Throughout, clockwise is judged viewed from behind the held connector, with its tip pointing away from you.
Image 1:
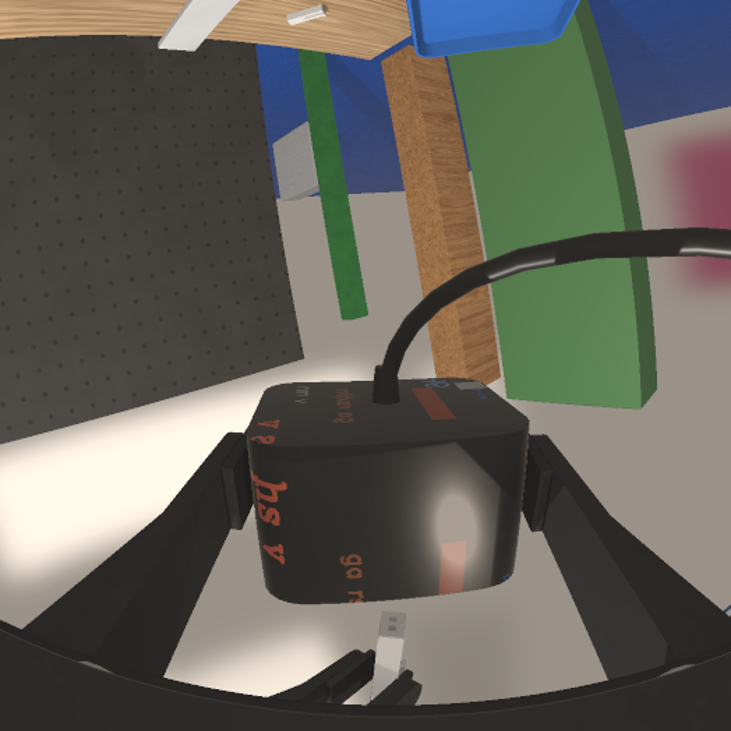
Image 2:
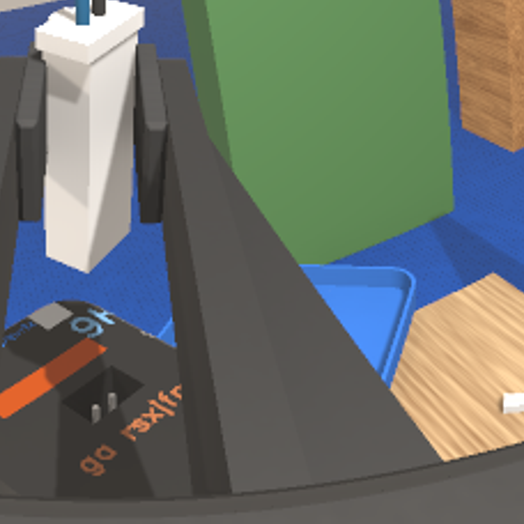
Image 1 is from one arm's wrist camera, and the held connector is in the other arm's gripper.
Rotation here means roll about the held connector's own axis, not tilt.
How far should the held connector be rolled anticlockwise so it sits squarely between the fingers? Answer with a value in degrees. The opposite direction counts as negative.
31.9
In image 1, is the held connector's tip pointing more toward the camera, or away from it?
Toward
